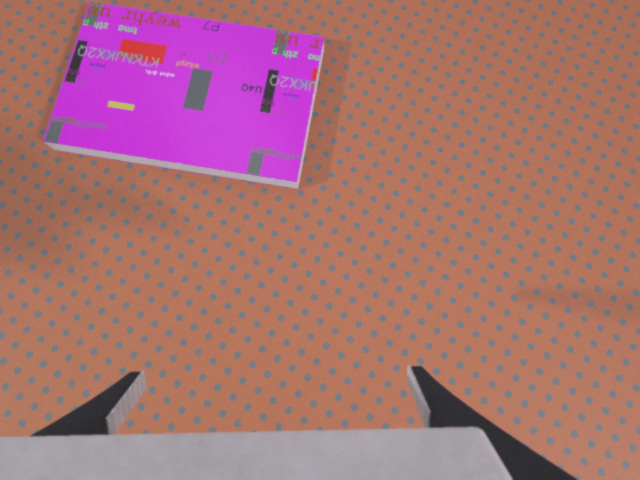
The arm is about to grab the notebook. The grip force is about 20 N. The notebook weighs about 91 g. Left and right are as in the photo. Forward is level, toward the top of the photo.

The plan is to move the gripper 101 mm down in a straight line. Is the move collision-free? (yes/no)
no
